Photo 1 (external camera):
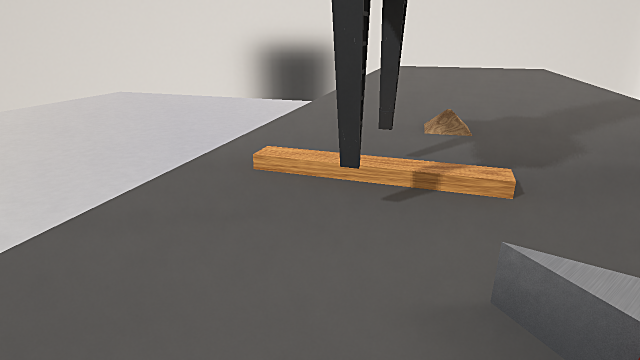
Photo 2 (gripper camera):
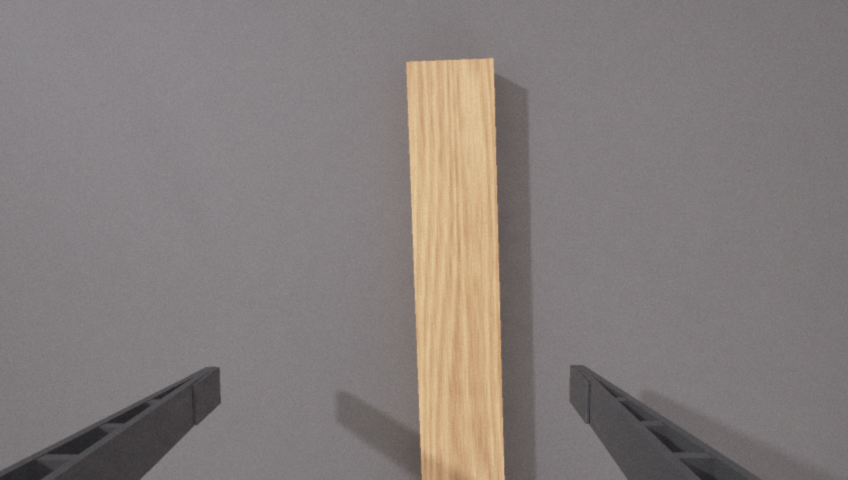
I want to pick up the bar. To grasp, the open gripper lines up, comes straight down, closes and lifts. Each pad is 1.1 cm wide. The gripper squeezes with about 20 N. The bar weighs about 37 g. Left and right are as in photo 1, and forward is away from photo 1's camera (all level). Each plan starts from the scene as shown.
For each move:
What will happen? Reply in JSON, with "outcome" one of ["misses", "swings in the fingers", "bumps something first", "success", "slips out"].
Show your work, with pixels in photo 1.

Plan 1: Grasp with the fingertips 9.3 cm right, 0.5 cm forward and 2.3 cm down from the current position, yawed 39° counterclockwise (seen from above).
Open fingertips: [454, 156] and [557, 201]
Their height above the table: 0.7 cm
Way in: clear.
The fingers overlap it by 0.6 cm from their tips.
They meet a corner or a slope.
That's too steep for friction to hold.
Answer: {"outcome": "slips out"}

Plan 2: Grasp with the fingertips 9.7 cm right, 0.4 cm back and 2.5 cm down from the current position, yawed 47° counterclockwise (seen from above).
Open fingertips: [455, 161] and [579, 206]
Their height above the table: 0.5 cm
Way in: clear.
The fingers overlap it by 0.7 cm from their tips.
They meet a corner or a slope.
That's too steep for friction to hold.
Answer: {"outcome": "slips out"}

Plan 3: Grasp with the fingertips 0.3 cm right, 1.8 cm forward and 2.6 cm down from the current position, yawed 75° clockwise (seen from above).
Open fingertips: [304, 169] and [437, 173]
Their height above the table: 0.4 cm
Way in: a finger hits the bar at [304, 160].
Answer: {"outcome": "bumps something first"}

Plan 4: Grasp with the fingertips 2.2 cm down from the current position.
Open fingertips: [349, 201] and [383, 155]
Their height above the table: 0.8 cm
Way in: clear.
The fingers overlap it by 0.4 cm from their tips.
Width at the pads: 2.6 cm
Once gripped, the pads press on it head-on.
Weight: about 37 g
Center of mass: [374, 169], 0.1 cm horizontally from the middle of where it's gripped
The pads can hold that.
Answer: {"outcome": "success"}

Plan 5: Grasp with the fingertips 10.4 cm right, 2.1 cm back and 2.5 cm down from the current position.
Open fingertips: [543, 221] and [522, 167]
Their height above the table: 0.5 cm
Way in: clear.
Between the pads: nothing. They close 0.6 cm to the side of it.
Answer: {"outcome": "misses"}
